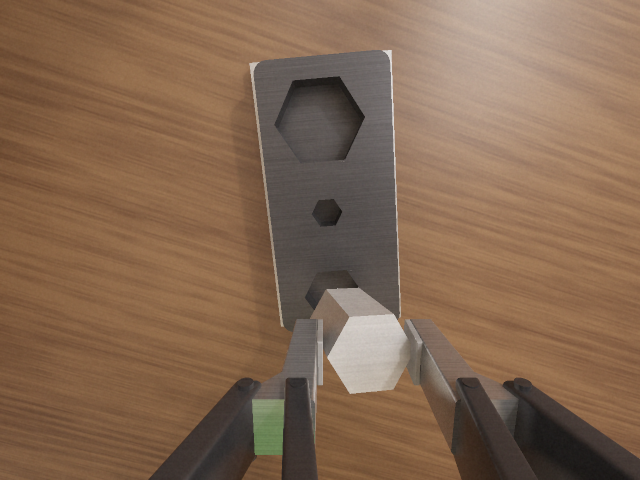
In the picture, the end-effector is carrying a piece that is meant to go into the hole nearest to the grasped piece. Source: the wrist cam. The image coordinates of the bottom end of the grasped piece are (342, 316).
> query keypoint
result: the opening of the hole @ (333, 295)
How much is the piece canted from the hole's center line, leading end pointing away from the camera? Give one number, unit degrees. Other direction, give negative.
6.5
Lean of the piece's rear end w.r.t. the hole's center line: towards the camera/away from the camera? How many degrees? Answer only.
Towards, 6.5 degrees
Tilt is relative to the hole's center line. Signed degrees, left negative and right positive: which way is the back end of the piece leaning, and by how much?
+10.5°
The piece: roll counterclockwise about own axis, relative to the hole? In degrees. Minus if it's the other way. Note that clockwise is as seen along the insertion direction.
-4.8
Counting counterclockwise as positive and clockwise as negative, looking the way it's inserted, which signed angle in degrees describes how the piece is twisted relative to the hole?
-4.8°
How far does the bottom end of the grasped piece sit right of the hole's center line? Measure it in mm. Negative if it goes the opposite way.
3.8
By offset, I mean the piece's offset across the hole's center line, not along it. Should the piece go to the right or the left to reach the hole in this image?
The left
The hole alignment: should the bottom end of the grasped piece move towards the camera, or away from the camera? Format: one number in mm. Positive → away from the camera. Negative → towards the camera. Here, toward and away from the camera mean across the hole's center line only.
0.4
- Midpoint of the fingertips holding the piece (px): (363, 338)
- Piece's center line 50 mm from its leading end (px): (371, 353)
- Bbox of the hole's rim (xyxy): [306, 270, 361, 319]
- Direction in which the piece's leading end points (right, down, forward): [-0.17, -0.09, 0.98]
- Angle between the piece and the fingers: 12.3 degrees
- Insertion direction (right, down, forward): [0.00, -0.22, 0.97]
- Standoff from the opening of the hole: 34.4 mm
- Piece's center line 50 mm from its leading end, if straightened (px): (349, 369)
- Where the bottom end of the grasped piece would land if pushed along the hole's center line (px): (339, 294)
